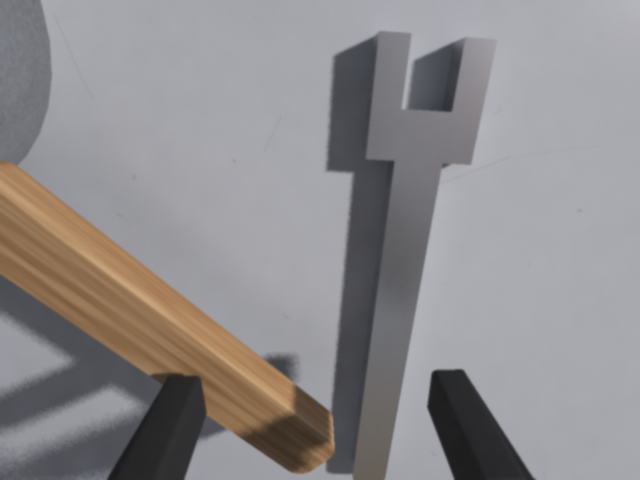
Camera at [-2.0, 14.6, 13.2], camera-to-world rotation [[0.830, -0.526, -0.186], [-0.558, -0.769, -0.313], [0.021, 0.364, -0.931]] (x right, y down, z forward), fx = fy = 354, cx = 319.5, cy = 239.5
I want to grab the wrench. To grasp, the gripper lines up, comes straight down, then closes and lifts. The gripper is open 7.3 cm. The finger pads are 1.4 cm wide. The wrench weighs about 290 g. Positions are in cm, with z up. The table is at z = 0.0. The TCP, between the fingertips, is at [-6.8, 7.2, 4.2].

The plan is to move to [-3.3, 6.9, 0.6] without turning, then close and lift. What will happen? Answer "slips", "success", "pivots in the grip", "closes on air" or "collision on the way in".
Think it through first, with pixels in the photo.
Open fingertips: [302, 291] and [482, 288]
Their height above the table: 0.6 cm
Way in: clear.
The fingers overlap it by 0.3 cm from their tips.
Width at the pads: 1.7 cm
Once gripped, the pads press on it head-on.
Weight: about 290 g
Center of mass: [395, 289], 0.1 cm horizontally from the middle of where it's gripped
The pads can hold that.
Answer: success

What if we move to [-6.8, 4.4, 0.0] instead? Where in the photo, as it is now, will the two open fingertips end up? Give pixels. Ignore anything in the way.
[270, 362] and [428, 359]

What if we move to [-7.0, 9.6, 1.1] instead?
[181, 294] and [370, 290]

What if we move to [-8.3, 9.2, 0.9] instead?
[166, 315] and [348, 311]

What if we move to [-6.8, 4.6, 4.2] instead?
[253, 441] and [462, 436]
